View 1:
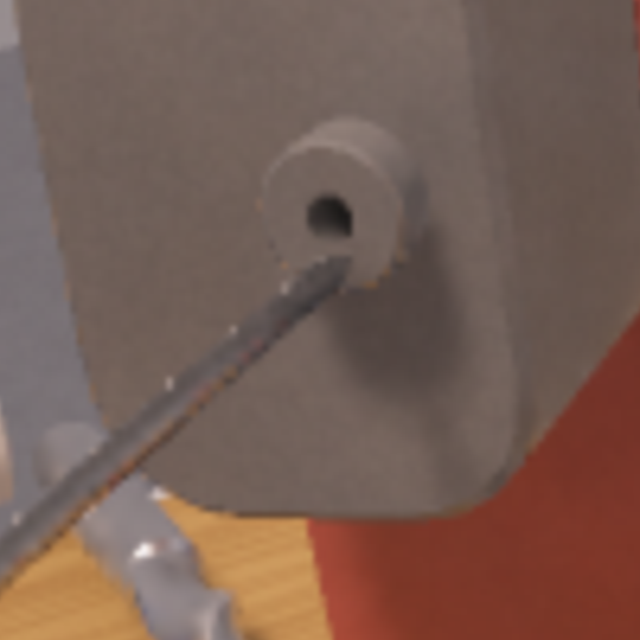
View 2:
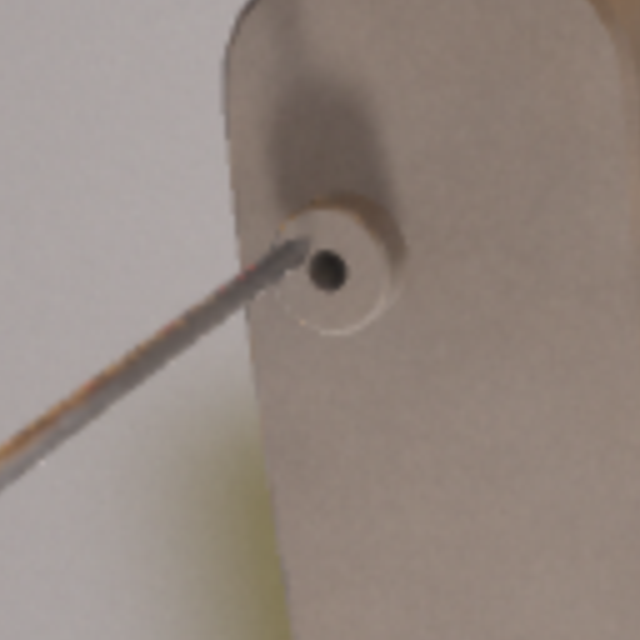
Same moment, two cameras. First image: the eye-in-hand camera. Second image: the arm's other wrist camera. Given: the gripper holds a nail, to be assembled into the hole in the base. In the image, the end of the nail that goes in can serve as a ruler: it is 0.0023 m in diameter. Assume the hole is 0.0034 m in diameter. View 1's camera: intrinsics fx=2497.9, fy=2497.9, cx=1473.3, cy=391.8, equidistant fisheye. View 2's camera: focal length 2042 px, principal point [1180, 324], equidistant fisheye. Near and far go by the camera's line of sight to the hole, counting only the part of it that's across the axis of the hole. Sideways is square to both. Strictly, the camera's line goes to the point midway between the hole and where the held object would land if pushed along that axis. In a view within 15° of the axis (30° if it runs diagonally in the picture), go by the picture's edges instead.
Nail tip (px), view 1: [349, 256]
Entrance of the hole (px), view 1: [329, 219]
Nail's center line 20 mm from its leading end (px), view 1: [218, 368]
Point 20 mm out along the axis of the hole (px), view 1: [189, 344]
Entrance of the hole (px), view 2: [327, 270]
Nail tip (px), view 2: [311, 240]
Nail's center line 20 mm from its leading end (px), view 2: [192, 325]
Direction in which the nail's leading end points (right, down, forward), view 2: [0.03, -0.33, 0.94]
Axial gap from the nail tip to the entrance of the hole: 0.02 cm
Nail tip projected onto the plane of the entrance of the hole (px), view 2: [312, 239]
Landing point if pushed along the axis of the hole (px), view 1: [350, 255]
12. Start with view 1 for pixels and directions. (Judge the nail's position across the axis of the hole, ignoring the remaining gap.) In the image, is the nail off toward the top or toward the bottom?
Bottom
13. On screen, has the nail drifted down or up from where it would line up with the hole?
Down
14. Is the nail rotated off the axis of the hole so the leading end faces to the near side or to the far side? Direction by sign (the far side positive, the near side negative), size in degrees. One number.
3
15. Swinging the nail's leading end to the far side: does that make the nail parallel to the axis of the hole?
No
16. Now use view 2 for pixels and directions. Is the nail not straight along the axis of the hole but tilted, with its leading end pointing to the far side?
No
